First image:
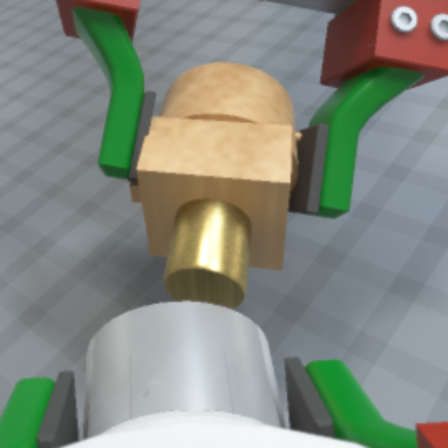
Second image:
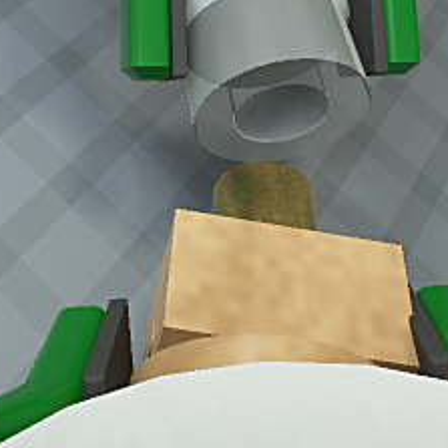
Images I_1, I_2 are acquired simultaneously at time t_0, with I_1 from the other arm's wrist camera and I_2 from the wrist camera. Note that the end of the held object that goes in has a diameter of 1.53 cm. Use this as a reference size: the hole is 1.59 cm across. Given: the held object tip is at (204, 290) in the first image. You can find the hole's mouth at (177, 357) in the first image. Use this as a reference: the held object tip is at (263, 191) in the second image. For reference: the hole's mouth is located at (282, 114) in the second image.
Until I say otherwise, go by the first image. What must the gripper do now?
Tilt the held object's tail end 13° left and 6° away from the camera, pivoting on its tip. Shift the held object 5.8 mm left and 1.0 mm towards the camera. Then guide it straight in.
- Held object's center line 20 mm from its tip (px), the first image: (215, 203)
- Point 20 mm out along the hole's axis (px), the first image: (169, 259)
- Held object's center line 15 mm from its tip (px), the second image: (263, 284)
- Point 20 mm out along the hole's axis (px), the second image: (312, 229)
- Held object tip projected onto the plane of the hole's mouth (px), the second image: (247, 118)
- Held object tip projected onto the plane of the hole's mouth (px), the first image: (212, 357)
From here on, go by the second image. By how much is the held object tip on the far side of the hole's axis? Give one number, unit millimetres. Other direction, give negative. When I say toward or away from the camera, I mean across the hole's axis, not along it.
-1.2
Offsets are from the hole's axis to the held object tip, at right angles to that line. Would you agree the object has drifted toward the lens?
Yes
